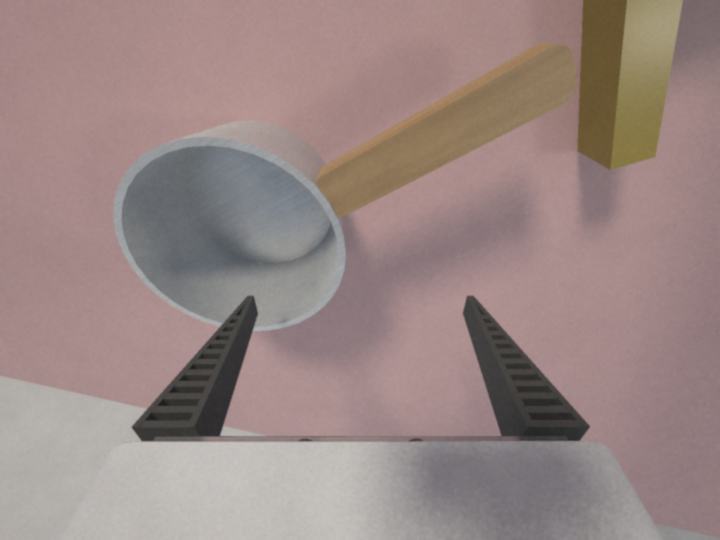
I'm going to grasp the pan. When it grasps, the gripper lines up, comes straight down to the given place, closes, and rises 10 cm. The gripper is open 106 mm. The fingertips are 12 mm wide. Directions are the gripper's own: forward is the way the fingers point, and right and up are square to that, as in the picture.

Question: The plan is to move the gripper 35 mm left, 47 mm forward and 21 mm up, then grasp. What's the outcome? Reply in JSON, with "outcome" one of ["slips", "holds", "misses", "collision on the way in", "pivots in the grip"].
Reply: {"outcome": "holds"}

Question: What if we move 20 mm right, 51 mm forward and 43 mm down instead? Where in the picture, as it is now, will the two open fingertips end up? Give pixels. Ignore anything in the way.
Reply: [313, 302] and [463, 301]

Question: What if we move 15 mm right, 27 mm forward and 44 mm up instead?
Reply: [283, 202] and [497, 202]

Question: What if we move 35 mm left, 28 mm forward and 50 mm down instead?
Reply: [227, 332] and [388, 332]

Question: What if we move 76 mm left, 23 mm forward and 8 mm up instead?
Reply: [126, 266] and [319, 265]

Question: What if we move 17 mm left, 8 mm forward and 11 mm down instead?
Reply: [231, 309] and [425, 309]

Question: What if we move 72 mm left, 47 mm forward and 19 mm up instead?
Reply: [148, 226] and [328, 226]

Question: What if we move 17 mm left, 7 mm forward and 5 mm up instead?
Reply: [225, 288] and [430, 288]

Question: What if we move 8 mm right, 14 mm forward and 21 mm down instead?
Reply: [282, 316] and [465, 316]
